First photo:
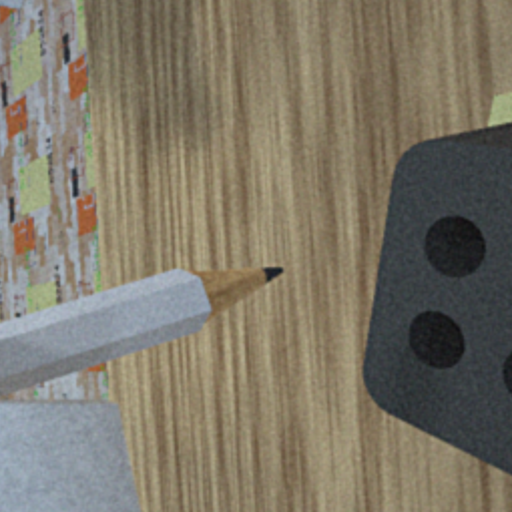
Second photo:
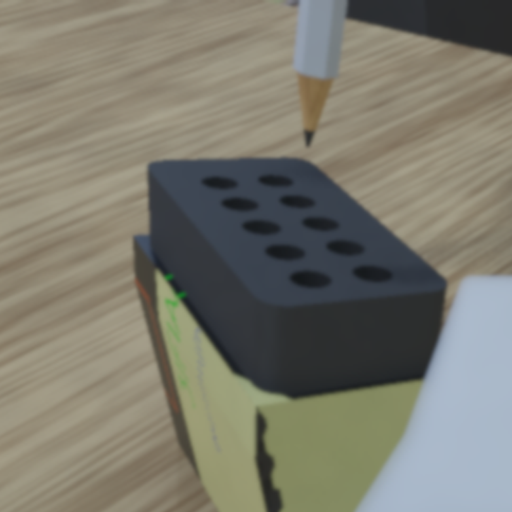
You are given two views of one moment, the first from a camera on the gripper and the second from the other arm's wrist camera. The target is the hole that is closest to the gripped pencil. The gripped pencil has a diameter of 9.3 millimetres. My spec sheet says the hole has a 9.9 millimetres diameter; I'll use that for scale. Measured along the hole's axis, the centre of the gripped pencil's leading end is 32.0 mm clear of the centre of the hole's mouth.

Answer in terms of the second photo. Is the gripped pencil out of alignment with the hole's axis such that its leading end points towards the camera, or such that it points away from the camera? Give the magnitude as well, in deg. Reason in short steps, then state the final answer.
Leading end at (307, 146)
20 mm back along its center line: (317, 51)
If it were straight, that would be at (312, 51)
The difference has a component of 0.5 px away from the camera
At about 1.15 px/mm, that's 0.5 / 1.15 = 0.4 mm
Its tail end leans asin(0.4 / 20) = 1° that way, so its leading end points towards the camera
=> 1 deg towards

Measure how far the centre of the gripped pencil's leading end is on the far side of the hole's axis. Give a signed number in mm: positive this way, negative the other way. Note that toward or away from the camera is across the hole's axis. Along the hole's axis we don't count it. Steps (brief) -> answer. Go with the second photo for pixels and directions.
The second photo: leading end at (307, 146), hole at (310, 279)
The first photo: leading end at (281, 270), hole at (453, 246)
Let g be the gap along the axis, d the offset away from the second photo's camera, and s the offset to the right in the second photo
s ≈ -2.1 mm
In the second photo it looks 28.3 mm out along the axis: 0.91 g + 0.41 d = 28.3
In the first photo it looks -3.0 mm across the axis (down is positive): 0.79 d + 0.62 s = -3.0
Solving: g = 32.1 mm, d = -2.1 mm
=> -2.1

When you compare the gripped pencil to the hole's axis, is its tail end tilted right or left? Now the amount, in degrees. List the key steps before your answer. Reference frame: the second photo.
Leading end at (307, 146)
20 mm back along its center line: (317, 51)
If it were straight, that would be at (312, 51)
The difference has a component of 5.9 px right
At about 4.98 px/mm, that's 5.9 / 4.98 = 1.2 mm
Its tail end leans asin(1.2 / 20) = 3° that way, so its leading end points left
=> 3 deg right

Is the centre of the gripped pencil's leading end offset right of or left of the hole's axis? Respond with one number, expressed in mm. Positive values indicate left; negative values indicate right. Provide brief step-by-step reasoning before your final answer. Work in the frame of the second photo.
Leading end at (307, 146), hole at (310, 279)
Gap along the axis ≈ 32.0 mm
Pushed straight in, it lands at (301, 282)
Its miss has a component of 9.0 px left
Scale that way ≈ 4.39 px/mm
Offset = 9.0 / 4.39 = 2.1 mm
=> 2.1
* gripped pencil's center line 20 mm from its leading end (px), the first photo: (163, 307)
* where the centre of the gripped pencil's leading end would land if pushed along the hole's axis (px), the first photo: (449, 227)
